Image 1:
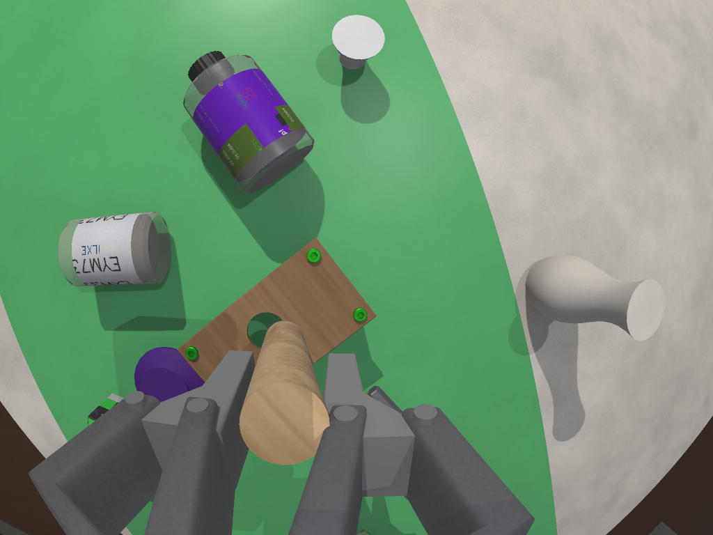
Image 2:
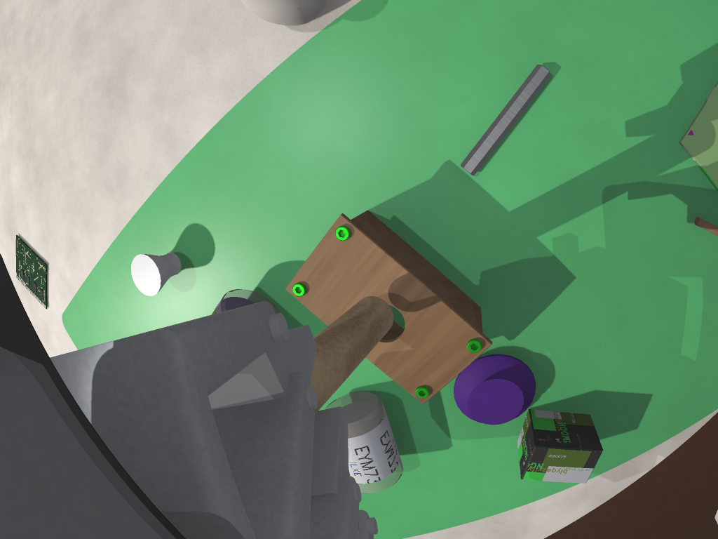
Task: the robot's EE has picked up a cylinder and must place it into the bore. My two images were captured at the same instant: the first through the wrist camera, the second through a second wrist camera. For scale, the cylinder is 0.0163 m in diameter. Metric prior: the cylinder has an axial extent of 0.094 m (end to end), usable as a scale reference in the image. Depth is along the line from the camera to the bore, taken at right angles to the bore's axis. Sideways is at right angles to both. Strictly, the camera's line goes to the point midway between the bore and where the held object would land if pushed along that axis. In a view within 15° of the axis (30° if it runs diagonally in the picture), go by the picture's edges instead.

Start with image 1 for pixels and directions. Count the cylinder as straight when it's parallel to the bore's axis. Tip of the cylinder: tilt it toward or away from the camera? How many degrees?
Toward, 8°
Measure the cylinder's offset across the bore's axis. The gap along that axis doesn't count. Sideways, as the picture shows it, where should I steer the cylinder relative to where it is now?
Further left
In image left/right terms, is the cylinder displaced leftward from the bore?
No
